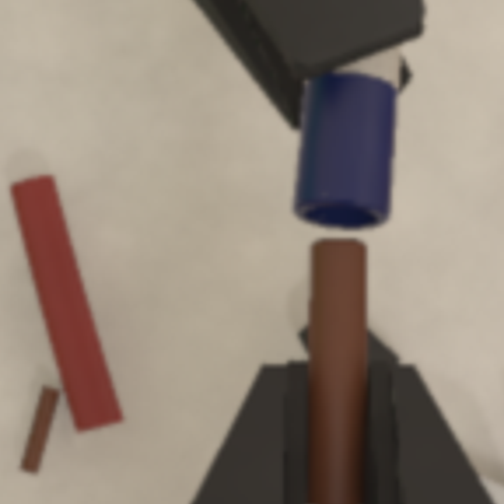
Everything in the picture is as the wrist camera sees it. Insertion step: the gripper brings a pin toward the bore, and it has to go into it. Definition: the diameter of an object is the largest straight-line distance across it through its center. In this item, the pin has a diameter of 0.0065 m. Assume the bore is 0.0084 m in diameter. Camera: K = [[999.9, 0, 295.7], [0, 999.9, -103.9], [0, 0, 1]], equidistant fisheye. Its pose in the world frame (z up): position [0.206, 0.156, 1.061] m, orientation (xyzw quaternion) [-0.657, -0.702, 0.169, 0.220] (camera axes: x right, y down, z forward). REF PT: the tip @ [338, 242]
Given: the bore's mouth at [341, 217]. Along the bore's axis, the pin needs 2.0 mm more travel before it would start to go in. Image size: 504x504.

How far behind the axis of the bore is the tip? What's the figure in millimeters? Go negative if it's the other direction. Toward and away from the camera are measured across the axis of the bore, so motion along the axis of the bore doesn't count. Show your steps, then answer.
Tip at [338, 242], bore at [341, 217]
Gap along the axis ≈ 2.0 mm
Pushed straight in, it lands at [340, 226]
Its miss has a component of 9.2 px away from the viewer
Scale that way ≈ 2.49 px/mm
Offset = 9.2 / 2.49 = 3.7 mm
=> 3.7

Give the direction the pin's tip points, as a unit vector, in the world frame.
[-1.00, -0.02, -0.02]

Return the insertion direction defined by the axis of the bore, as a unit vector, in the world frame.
[-1.00, 0.06, -0.05]

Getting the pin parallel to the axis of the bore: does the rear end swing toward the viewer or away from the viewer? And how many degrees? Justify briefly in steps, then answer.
If it were straight, the pin would be seen about 75° from end-on
It's seen about 77° from end-on
Its rear end leans 77 - 75 = 2° away from the viewer, so its tip points toward the viewer
=> 2° toward

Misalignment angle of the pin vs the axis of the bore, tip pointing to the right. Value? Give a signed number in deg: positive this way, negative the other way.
-4

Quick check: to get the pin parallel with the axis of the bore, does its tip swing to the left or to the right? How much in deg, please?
4° right

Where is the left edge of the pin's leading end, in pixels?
[313, 242]

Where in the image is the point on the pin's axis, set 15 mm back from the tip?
[337, 371]

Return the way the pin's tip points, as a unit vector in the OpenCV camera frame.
[0.02, -0.84, 0.54]

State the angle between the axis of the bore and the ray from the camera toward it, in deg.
73
